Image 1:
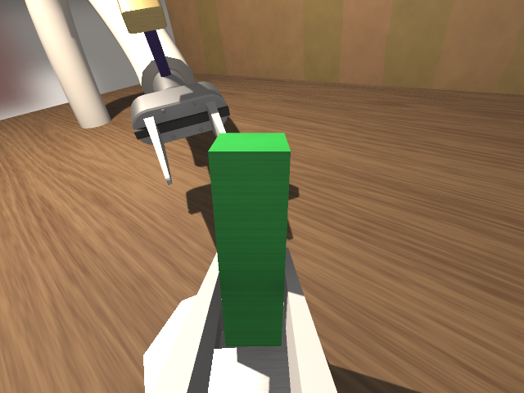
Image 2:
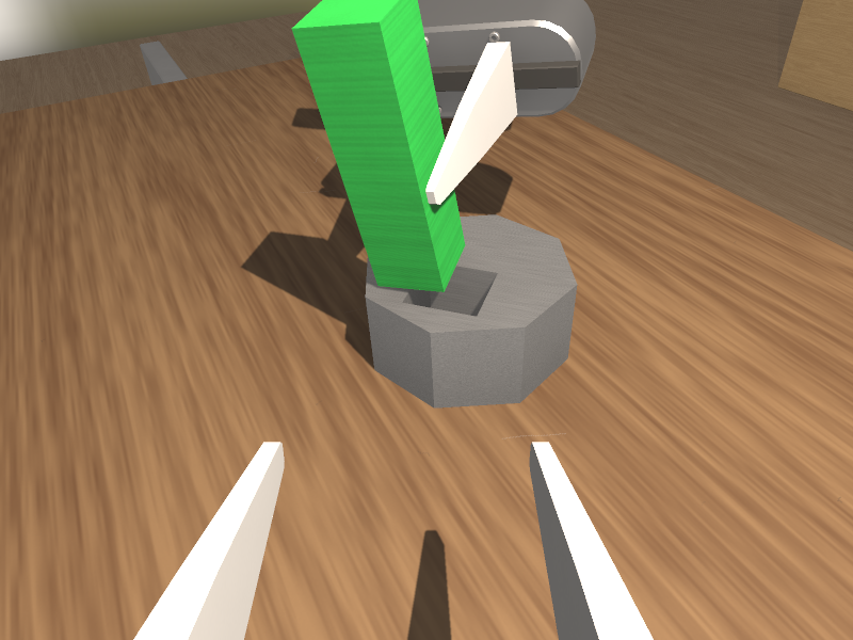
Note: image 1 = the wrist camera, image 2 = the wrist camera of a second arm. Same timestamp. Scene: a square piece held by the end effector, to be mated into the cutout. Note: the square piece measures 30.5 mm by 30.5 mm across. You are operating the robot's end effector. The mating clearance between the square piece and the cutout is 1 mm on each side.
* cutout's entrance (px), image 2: (451, 287)
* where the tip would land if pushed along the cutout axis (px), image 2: (422, 275)
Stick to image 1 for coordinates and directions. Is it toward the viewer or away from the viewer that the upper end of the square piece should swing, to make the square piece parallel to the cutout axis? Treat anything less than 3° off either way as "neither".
toward
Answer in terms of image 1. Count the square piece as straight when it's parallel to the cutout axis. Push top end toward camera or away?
toward
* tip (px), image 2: (422, 265)
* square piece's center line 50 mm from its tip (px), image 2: (396, 166)
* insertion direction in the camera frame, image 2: [0.04, 0.78, 0.62]
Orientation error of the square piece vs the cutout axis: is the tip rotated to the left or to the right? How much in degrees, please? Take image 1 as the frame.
left, 8°
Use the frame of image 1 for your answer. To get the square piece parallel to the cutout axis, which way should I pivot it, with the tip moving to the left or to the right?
right
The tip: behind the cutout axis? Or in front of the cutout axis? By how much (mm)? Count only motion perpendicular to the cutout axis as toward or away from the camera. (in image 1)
in front, 8.9 mm
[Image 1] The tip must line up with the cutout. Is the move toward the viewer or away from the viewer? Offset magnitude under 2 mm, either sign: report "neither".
away
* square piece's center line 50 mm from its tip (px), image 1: (252, 255)
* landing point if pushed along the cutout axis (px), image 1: (255, 327)
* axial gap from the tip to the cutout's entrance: 5.5 mm
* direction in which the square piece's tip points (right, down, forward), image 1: [0.00, 0.90, 0.43]
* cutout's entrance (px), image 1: (231, 321)
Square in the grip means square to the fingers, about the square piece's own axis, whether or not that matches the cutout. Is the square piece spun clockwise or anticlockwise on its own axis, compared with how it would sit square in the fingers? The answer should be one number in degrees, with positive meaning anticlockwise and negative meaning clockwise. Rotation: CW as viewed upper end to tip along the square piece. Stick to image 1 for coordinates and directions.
0
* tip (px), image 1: (254, 322)
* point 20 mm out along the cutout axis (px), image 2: (450, 247)
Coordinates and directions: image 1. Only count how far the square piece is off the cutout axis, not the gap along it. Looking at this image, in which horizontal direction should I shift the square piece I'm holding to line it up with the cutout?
To the left.
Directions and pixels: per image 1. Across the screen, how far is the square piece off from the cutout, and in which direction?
12.9 mm to the right
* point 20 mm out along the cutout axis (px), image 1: (226, 302)
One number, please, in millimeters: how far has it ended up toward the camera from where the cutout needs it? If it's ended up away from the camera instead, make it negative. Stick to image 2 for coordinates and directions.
-9.8 mm
